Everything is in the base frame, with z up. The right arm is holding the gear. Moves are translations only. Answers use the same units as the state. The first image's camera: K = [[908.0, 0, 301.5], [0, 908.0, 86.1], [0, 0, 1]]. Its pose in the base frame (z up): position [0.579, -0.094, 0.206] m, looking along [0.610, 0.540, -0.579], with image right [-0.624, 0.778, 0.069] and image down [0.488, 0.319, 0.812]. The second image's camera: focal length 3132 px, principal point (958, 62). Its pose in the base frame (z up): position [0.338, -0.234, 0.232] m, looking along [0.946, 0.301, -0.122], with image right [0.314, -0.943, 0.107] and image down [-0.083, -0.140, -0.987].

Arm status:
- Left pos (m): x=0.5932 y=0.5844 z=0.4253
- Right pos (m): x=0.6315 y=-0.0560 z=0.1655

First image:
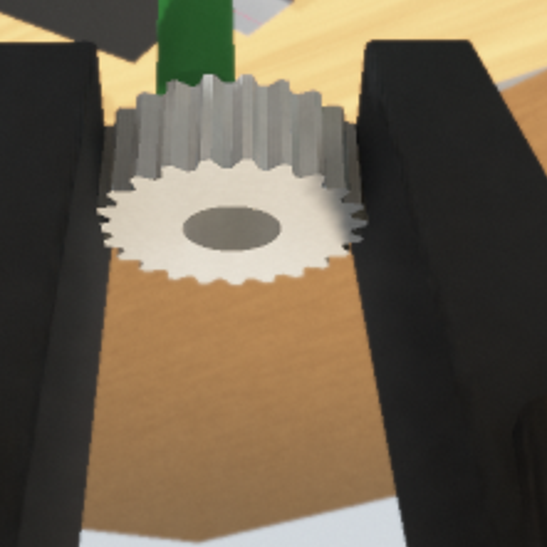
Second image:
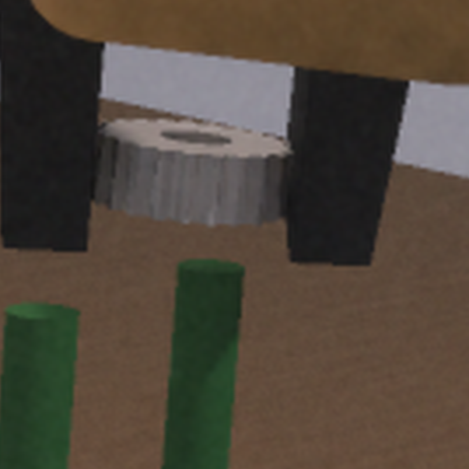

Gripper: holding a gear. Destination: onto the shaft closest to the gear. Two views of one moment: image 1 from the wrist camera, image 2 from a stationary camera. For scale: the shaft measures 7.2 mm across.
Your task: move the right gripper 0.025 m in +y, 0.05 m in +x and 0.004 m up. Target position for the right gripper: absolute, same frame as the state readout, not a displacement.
x=0.6815 y=-0.0310 z=0.1695
